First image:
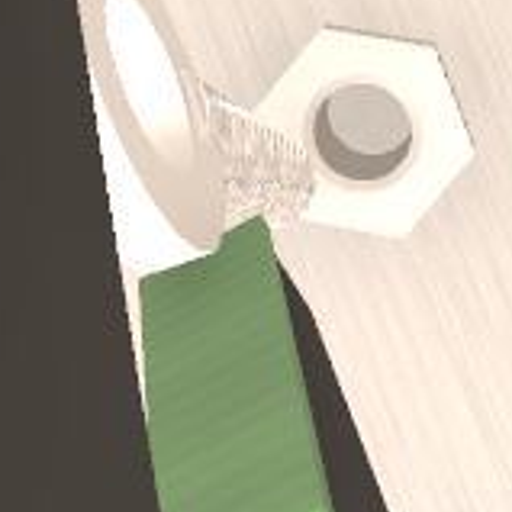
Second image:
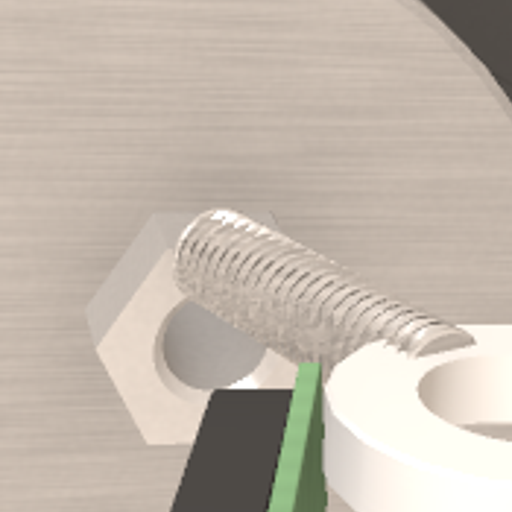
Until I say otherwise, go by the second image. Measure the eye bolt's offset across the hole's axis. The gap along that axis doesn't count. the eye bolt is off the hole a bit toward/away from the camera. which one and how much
toward, 8.6 mm

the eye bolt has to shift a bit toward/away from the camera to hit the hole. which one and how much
away, 8.6 mm

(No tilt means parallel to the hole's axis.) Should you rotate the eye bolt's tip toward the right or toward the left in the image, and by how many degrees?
Toward the right, 21°
